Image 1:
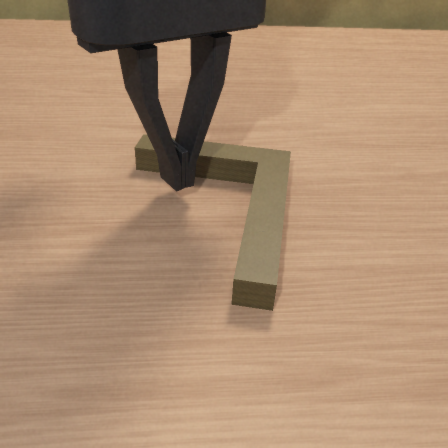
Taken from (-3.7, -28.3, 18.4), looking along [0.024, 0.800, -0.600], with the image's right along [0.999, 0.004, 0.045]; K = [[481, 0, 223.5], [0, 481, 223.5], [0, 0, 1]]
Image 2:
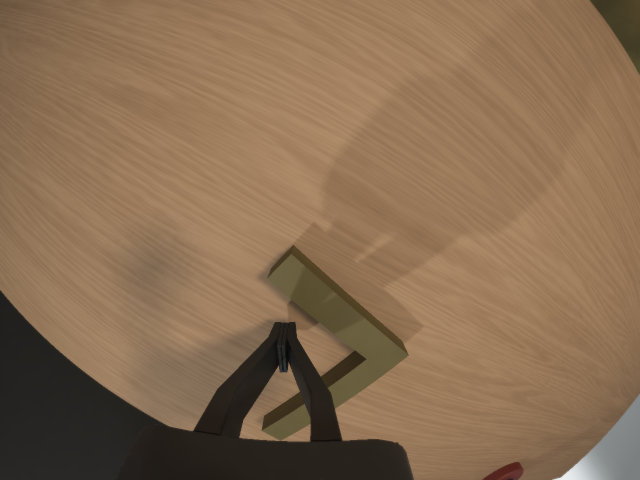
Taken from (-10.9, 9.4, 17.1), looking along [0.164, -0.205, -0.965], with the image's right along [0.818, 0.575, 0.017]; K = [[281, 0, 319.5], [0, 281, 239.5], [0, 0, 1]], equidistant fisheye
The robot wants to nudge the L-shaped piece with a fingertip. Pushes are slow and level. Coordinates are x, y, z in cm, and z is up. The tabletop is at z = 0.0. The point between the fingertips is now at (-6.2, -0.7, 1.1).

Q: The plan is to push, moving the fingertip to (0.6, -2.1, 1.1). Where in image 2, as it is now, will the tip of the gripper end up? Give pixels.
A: (352, 386)

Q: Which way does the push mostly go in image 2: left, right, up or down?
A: right

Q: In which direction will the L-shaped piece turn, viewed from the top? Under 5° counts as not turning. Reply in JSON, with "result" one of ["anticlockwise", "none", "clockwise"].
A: {"result": "none"}

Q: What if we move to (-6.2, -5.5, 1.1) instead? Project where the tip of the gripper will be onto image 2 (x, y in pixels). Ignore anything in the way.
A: (253, 374)
